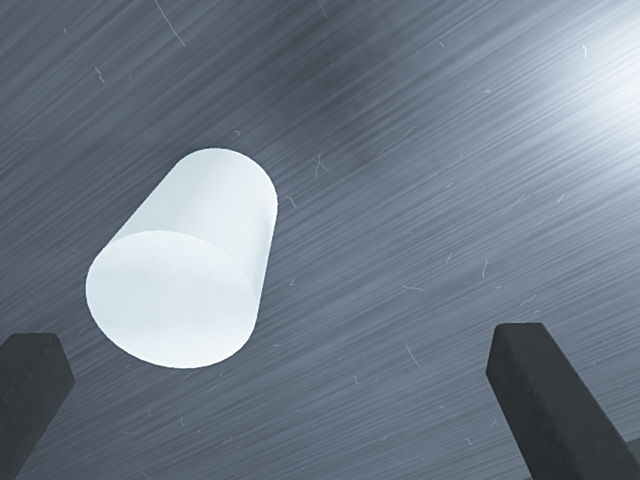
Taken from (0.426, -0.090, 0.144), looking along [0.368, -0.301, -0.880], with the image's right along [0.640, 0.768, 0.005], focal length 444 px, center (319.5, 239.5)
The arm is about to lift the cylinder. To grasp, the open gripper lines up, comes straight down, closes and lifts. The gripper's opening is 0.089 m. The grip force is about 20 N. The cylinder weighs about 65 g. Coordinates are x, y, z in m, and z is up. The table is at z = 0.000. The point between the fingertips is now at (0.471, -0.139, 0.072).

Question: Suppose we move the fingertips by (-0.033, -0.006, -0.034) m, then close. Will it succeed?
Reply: No

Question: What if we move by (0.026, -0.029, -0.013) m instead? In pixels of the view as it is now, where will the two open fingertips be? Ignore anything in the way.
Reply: (108, 427) and (426, 421)

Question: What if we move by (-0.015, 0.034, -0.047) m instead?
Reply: (183, 140) and (513, 132)

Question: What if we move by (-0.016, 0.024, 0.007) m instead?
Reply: (53, 261) and (579, 250)

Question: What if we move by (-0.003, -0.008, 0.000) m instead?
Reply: (35, 366) and (447, 357)

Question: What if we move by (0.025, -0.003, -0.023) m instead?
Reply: (179, 355) and (497, 349)
